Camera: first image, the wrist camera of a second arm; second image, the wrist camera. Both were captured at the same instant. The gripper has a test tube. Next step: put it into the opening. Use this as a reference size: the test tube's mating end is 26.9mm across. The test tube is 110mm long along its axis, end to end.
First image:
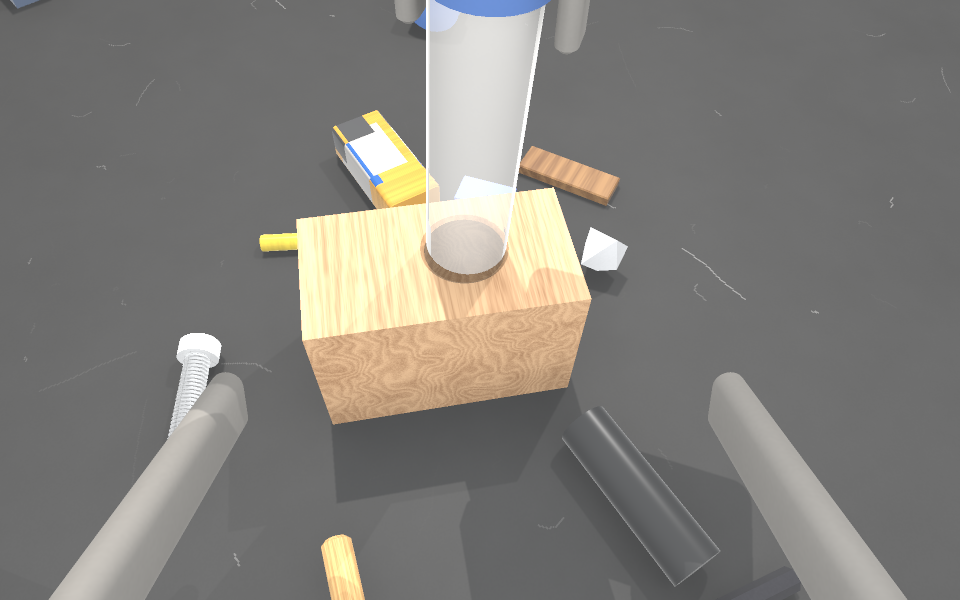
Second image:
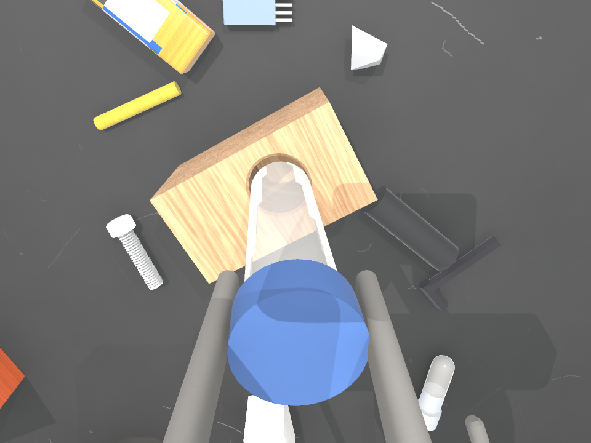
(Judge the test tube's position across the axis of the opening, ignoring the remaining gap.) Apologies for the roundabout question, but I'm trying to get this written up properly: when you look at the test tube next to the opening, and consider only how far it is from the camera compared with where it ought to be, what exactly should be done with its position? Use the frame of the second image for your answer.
Move it closer to the camera
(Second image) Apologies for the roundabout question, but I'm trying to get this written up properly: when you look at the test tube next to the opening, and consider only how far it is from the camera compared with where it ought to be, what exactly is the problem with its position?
It's too far from the camera
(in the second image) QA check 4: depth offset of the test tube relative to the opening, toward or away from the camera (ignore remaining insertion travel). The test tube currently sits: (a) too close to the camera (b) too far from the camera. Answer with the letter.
b
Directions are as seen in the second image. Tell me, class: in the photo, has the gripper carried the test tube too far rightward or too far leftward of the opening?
It has carried it too far rightward.
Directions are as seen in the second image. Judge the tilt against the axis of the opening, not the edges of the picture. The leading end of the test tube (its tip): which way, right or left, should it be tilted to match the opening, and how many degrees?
Right, 3°
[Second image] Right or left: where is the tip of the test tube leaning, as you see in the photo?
left
